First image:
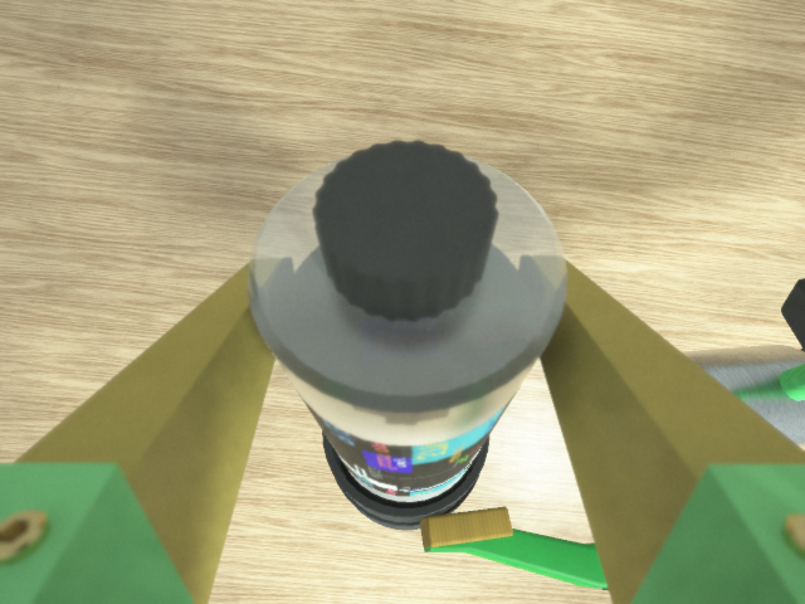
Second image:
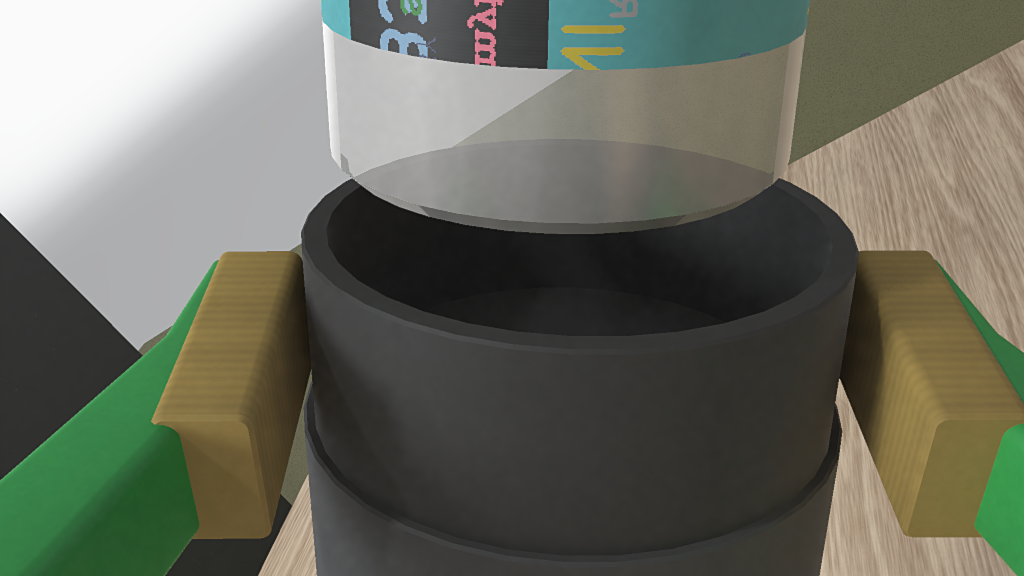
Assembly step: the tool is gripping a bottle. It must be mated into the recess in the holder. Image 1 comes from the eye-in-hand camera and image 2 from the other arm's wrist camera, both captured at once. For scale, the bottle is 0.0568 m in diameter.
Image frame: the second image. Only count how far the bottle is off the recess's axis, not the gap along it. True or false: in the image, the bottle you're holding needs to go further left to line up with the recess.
False
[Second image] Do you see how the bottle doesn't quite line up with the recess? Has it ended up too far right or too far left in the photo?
It's ended up too far left.
